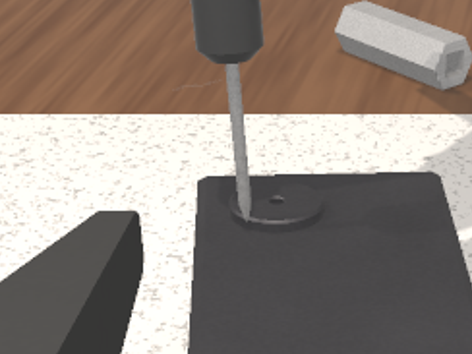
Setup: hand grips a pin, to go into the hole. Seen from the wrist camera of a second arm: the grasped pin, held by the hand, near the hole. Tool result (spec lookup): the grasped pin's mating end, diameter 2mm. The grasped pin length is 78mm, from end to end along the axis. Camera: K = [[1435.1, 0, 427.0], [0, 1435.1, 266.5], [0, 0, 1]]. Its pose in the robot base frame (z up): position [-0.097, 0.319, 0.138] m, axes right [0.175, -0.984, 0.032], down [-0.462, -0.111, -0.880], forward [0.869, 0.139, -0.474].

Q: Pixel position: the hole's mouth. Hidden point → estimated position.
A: x=276, y=200
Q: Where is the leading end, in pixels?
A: x=246, y=221
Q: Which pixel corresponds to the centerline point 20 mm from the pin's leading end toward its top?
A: x=235, y=99
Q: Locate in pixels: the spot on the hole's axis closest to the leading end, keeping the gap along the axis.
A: x=276, y=199
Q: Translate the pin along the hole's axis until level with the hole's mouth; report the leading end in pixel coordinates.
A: x=246, y=222
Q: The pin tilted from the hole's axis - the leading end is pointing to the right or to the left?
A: Right
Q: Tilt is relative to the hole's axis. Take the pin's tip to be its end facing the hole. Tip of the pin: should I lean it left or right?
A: Left.
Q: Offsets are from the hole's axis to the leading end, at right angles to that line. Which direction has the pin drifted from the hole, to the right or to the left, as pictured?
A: It has drifted to the left.
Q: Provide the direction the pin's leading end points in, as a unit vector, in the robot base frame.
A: [-0.08, -0.09, -0.99]
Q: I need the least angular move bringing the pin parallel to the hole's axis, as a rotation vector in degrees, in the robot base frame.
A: [5, -4, 0]
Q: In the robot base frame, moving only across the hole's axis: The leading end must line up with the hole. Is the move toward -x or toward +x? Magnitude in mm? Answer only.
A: +x, 9 mm
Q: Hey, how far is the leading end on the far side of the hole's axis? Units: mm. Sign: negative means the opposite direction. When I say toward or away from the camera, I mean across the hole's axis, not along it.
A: -8
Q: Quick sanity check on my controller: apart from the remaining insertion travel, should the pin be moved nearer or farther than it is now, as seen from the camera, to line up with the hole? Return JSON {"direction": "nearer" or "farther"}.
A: {"direction": "farther"}
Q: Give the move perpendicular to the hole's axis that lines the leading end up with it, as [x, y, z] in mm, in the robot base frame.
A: [8.9, -2.4, 0.0]
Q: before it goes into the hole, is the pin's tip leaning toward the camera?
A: yes
